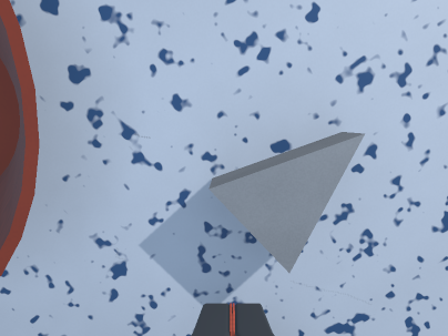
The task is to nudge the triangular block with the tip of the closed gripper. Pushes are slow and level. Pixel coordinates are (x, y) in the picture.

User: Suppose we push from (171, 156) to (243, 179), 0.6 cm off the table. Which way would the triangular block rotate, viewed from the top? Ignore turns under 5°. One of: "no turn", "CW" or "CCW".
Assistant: CCW
